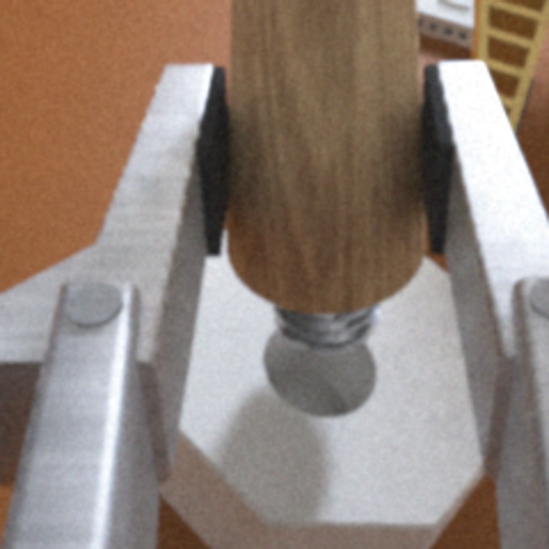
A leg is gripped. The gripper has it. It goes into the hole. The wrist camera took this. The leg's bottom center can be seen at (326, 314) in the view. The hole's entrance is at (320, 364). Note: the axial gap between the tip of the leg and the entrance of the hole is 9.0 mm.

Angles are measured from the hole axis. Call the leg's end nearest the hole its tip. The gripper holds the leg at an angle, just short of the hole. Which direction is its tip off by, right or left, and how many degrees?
Right, 15 degrees
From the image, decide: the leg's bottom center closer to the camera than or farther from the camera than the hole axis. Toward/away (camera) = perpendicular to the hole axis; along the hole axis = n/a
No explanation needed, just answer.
Farther
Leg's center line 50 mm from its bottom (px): (324, 13)
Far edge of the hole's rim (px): (336, 320)
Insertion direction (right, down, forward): [-0.24, 0.79, 0.56]
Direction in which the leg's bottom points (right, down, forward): [0.00, 0.86, 0.51]
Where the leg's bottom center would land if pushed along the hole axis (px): (312, 351)
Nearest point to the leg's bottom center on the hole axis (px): (334, 327)
